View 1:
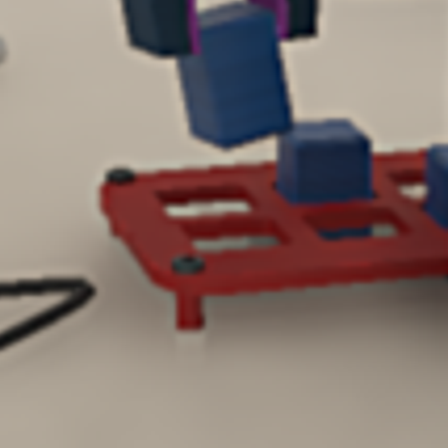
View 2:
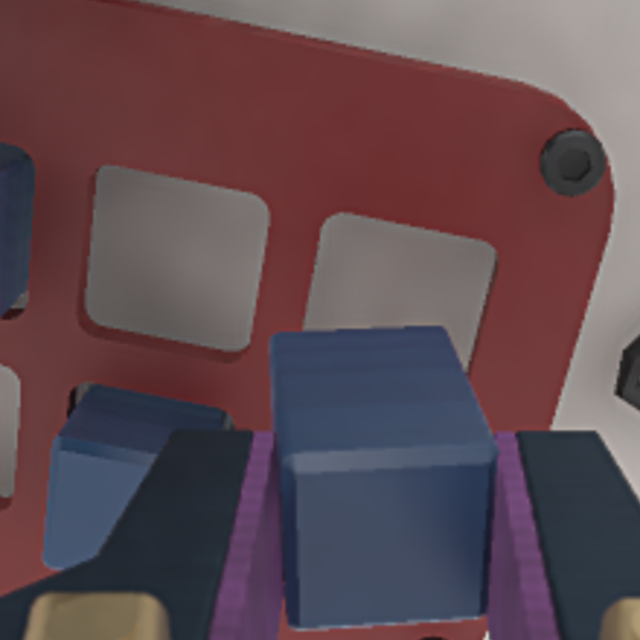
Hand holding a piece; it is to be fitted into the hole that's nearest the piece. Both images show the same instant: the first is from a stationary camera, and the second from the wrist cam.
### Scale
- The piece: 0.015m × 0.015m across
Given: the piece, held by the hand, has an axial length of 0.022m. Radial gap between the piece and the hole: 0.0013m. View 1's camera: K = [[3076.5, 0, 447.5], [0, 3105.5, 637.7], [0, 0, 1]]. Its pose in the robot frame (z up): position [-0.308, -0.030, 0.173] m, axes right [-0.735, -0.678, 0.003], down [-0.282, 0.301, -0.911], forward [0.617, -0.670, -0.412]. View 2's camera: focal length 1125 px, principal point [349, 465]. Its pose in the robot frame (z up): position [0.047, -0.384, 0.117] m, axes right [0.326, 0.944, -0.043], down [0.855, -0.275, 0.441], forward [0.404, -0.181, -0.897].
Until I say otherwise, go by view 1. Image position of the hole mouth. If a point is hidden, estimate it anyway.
[236, 234]
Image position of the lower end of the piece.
[243, 135]
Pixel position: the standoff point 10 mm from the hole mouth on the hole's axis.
[234, 179]
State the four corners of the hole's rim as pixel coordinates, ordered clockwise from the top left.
[177, 224], [271, 216], [295, 243], [199, 252]
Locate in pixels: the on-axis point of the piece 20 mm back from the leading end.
[222, 24]
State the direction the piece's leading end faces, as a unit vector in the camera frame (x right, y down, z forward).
[0.16, 0.90, 0.41]
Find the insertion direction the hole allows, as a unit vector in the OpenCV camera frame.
[0.00, 0.91, 0.41]
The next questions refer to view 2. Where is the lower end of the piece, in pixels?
[357, 404]
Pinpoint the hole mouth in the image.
[395, 313]
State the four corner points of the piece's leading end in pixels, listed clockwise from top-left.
[279, 337], [435, 331], [429, 465], [284, 472]
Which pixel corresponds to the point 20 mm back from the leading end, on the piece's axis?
[388, 532]
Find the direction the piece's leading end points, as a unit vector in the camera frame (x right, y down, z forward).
[-0.10, -0.50, 0.86]
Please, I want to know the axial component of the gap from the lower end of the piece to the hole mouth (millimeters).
16.8 mm
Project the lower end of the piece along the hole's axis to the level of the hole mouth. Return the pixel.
[363, 338]
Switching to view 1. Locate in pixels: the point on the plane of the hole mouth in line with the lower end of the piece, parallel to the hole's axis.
[245, 227]
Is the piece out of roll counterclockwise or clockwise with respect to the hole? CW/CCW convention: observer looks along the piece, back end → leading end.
counterclockwise
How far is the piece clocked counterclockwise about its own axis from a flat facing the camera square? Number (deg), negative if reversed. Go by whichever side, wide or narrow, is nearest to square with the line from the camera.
22
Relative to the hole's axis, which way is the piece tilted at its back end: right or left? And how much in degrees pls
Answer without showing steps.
left, 9°
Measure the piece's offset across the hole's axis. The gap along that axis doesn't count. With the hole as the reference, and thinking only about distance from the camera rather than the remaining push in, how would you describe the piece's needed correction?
Closer to the camera
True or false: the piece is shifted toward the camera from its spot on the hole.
False
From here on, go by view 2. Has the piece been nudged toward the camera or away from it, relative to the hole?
Away from it
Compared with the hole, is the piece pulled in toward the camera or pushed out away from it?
Pushed out
